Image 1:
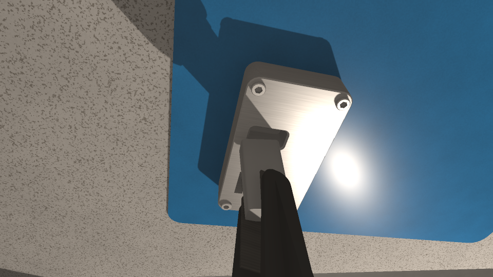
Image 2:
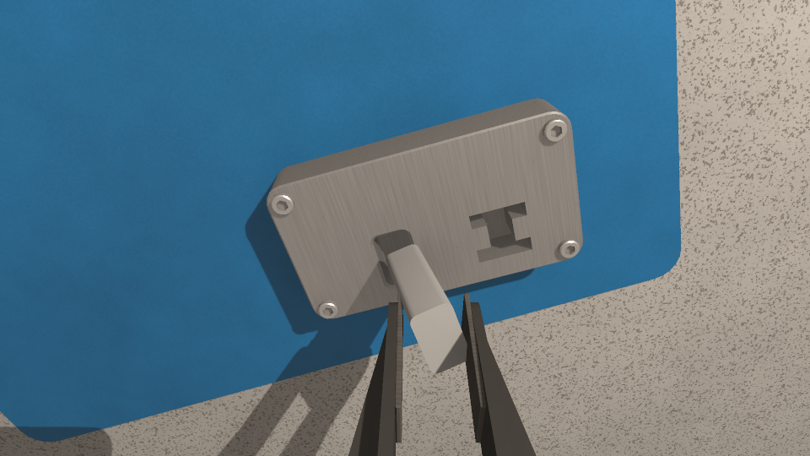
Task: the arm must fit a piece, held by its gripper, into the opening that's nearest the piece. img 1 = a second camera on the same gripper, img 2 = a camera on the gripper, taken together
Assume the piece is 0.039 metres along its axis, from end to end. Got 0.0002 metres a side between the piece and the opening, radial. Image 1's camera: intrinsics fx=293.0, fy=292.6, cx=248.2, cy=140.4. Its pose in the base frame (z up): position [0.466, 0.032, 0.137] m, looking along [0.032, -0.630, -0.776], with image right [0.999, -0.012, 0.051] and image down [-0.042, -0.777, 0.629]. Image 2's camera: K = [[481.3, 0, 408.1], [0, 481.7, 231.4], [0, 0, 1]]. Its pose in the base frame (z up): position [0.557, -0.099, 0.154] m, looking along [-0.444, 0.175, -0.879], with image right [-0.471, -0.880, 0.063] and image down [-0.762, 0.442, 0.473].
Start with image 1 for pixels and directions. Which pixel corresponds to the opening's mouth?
(267, 138)

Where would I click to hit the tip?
(258, 146)

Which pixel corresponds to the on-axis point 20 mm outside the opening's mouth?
(271, 165)

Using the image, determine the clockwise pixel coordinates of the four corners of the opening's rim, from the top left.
(251, 126), (288, 132), (282, 149), (246, 144)

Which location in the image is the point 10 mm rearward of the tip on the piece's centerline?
(260, 162)

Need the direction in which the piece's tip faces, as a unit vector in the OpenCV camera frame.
[-0.09, -0.76, 0.65]

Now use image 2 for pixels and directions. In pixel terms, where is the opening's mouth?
(397, 260)

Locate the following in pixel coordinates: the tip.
(410, 273)

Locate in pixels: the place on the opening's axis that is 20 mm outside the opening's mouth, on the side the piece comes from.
(400, 295)

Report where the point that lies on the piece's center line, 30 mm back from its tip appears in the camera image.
(432, 321)

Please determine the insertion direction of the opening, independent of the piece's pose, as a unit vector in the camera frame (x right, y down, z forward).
[-0.06, -0.47, 0.88]

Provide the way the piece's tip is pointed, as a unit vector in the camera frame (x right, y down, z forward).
[-0.20, -0.36, 0.91]

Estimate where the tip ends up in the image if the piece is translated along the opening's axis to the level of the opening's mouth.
(409, 267)

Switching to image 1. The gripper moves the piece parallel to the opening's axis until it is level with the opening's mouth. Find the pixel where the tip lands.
(258, 142)

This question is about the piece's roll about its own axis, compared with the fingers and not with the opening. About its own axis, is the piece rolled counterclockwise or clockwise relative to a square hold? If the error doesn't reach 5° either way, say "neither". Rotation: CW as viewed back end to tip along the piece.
Counterclockwise

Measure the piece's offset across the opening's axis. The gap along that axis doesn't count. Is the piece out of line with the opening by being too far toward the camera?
No

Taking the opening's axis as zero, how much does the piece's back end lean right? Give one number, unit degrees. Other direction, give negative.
1

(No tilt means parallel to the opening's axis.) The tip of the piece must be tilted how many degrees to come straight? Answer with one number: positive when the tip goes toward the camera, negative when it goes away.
-11°

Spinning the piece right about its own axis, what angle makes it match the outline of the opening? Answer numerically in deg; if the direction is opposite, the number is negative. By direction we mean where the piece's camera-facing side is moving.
5

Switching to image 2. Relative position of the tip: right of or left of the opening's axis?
Right

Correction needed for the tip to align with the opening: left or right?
Left
